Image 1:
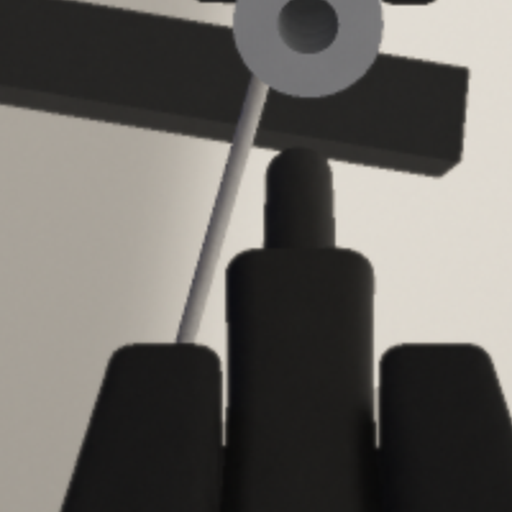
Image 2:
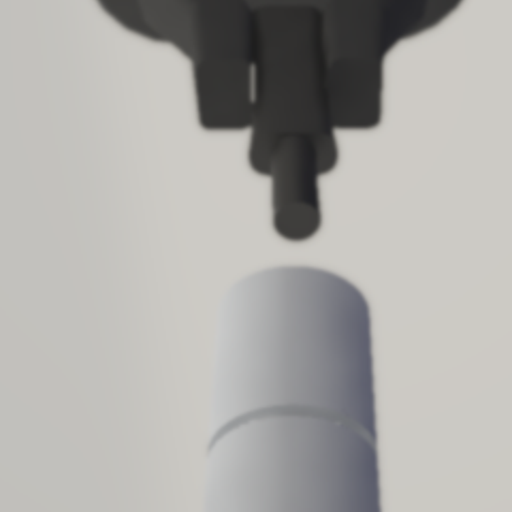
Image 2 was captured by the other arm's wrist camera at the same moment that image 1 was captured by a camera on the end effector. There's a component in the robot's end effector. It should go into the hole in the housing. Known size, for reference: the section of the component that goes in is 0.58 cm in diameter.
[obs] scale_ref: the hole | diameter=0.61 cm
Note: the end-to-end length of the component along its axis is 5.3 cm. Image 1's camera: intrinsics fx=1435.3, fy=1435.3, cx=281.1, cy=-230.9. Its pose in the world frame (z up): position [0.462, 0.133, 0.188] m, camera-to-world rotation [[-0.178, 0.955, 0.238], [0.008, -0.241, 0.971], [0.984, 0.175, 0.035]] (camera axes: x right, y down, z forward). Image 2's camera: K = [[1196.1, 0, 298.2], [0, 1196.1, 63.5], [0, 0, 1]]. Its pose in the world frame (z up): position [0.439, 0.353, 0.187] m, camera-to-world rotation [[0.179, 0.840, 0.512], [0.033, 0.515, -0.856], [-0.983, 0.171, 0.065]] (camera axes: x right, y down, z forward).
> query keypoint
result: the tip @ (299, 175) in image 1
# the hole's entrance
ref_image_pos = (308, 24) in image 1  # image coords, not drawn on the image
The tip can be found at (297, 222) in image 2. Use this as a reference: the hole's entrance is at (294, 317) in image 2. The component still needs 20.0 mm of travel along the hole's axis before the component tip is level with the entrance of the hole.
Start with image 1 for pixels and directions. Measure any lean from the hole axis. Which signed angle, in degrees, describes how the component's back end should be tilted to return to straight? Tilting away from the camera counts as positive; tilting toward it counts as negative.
-10°
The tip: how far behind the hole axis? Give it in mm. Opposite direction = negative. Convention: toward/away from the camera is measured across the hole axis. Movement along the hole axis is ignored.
7
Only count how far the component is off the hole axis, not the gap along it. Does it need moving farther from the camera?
No.
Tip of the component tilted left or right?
Left
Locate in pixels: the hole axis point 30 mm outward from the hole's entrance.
(298, 136)
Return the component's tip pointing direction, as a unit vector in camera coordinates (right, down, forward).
[0.01, -0.30, 0.95]
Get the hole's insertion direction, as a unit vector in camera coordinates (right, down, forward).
[0.04, -0.12, 0.99]
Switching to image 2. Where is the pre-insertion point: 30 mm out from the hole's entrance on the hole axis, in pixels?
(295, 117)
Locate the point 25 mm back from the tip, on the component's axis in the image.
(291, 113)
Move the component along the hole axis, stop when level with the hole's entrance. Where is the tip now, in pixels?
(296, 364)
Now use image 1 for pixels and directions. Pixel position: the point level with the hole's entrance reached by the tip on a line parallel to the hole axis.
(305, 95)
